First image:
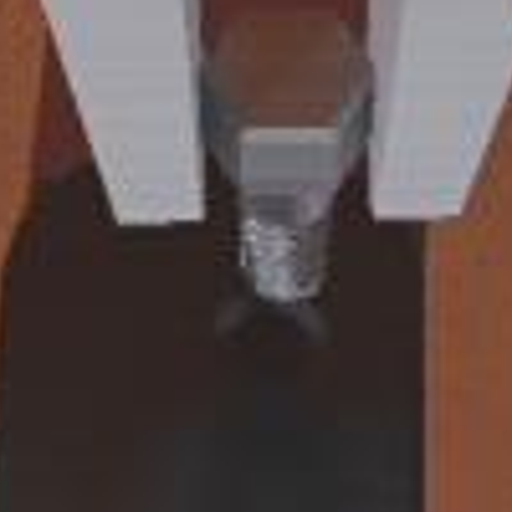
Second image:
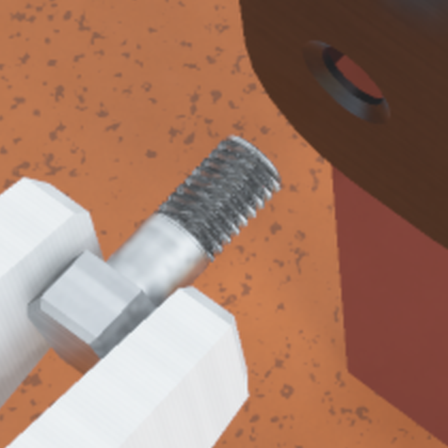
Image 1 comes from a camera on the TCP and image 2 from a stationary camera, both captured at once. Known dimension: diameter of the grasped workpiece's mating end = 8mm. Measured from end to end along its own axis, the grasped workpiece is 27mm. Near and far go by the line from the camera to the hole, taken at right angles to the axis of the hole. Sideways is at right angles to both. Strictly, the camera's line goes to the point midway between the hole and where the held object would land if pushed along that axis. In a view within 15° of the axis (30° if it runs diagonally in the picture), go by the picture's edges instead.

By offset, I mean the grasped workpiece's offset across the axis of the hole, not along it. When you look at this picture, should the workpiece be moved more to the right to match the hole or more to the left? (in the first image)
left

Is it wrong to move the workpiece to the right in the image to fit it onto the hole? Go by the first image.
Yes

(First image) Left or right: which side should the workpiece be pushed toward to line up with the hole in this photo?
left
